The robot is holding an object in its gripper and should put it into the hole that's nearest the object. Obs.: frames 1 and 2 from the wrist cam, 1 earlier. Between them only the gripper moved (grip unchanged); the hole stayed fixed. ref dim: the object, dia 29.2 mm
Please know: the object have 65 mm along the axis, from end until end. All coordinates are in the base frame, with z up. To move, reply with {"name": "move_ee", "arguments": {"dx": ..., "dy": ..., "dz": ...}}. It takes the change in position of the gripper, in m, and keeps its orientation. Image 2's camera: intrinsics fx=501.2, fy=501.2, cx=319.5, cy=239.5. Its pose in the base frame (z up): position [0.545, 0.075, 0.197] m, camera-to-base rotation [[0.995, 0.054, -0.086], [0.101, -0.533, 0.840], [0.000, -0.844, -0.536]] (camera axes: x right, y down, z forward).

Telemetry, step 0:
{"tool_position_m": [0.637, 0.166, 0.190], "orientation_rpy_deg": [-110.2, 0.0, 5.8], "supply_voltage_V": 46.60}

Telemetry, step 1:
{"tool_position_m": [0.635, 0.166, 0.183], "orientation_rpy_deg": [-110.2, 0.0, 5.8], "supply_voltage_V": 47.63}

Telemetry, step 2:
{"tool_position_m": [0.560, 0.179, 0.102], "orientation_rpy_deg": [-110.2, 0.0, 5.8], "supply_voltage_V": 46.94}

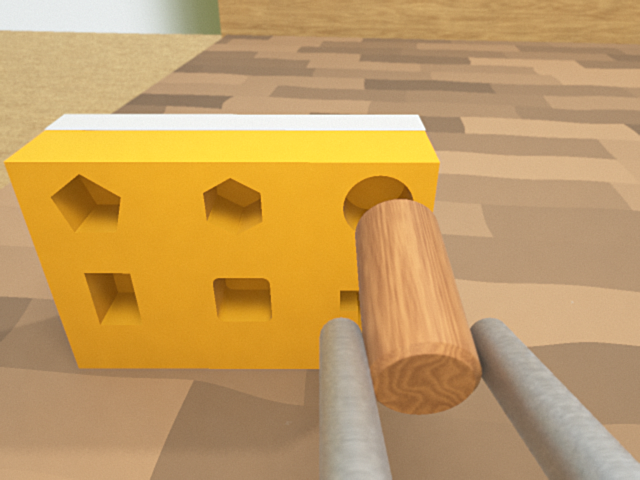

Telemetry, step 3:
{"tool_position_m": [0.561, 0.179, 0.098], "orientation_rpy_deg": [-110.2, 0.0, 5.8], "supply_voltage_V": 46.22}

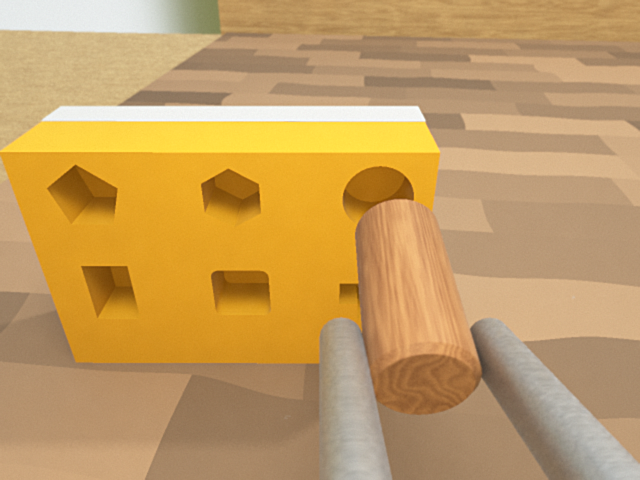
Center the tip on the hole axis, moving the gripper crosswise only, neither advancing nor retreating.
{"name": "move_ee", "arguments": {"dx": -0.003, "dy": 0.000, "dz": -0.005}}
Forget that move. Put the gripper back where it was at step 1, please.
{"name": "move_ee", "arguments": {"dx": 0.074, "dy": -0.013, "dz": 0.085}}
